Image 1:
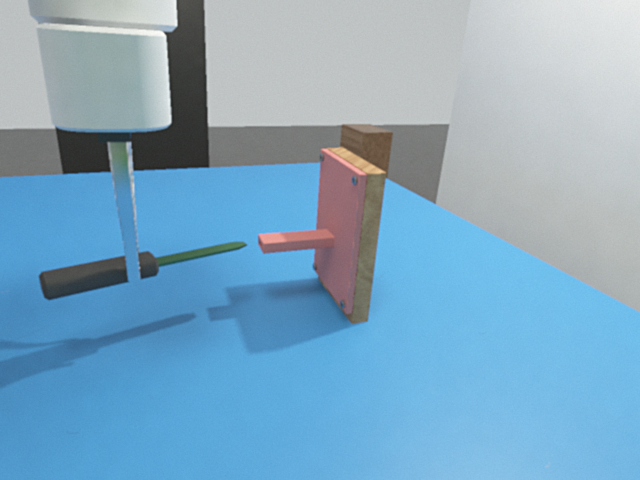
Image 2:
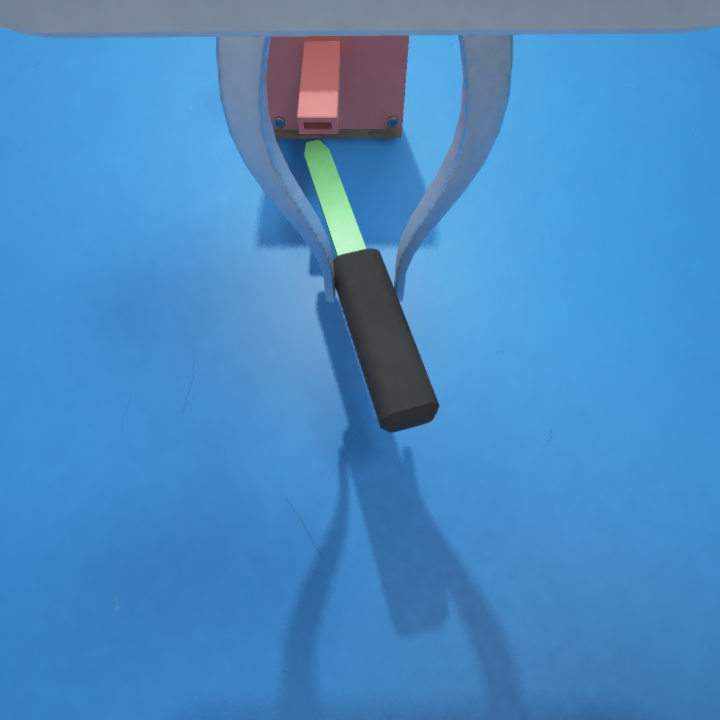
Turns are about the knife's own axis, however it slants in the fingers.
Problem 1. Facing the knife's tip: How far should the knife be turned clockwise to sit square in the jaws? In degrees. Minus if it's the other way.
0.0
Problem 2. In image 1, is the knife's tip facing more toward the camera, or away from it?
away
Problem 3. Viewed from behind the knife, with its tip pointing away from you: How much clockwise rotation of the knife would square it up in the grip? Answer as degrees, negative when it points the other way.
0.0
